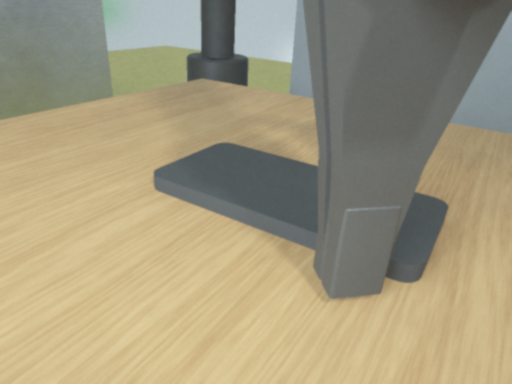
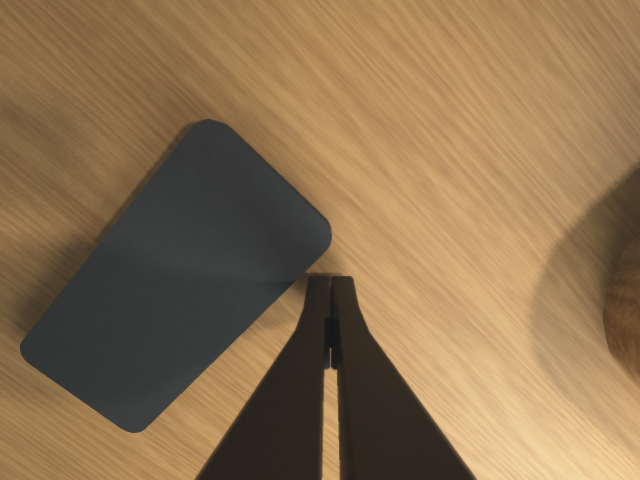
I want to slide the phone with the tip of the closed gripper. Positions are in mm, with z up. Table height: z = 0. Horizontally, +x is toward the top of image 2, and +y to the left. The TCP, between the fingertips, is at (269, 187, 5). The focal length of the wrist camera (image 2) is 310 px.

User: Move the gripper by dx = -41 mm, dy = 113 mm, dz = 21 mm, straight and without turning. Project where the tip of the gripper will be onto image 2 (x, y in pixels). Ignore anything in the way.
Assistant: (63, 405)

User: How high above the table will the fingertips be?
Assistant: 26 mm

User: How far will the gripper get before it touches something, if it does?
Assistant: About 9 mm
